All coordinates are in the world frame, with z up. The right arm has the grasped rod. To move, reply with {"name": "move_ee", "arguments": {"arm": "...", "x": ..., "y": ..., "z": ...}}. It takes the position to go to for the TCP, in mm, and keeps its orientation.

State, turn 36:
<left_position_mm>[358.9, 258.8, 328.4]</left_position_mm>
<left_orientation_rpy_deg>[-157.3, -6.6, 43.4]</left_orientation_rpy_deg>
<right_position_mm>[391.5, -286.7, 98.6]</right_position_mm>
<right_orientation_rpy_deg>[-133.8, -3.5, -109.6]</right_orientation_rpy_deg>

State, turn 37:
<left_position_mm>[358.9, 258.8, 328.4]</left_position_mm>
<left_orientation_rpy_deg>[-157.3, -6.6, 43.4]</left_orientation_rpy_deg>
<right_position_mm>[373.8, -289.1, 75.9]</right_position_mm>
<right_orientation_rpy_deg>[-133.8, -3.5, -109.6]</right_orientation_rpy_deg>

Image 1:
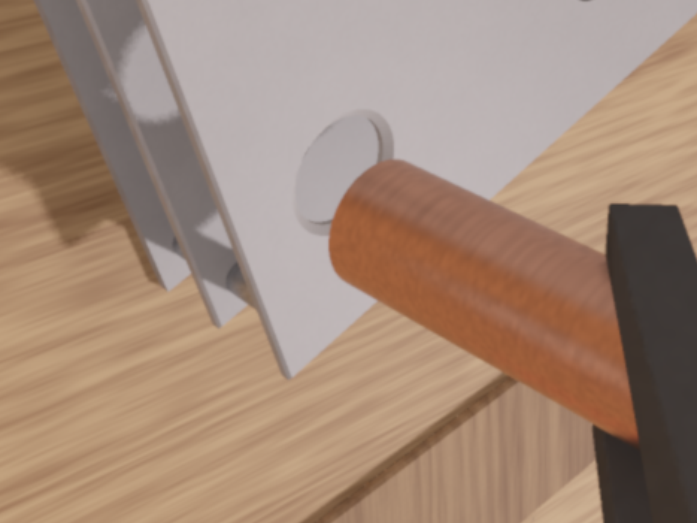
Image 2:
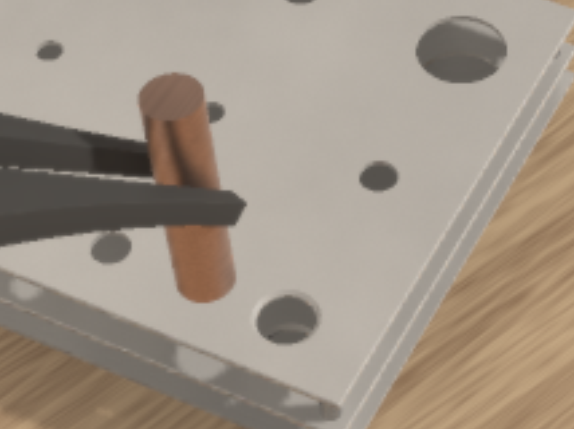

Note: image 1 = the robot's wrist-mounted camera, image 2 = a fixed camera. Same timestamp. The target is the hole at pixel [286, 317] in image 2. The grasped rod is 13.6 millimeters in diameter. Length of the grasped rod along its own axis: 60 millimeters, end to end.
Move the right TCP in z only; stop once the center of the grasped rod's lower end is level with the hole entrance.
{"name": "move_ee", "arguments": {"arm": "right", "x": 373.8, "y": -289.1, "z": 54.9}}
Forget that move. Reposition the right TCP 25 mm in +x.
{"name": "move_ee", "arguments": {"arm": "right", "x": 398.8, "y": -289.1, "z": 75.9}}
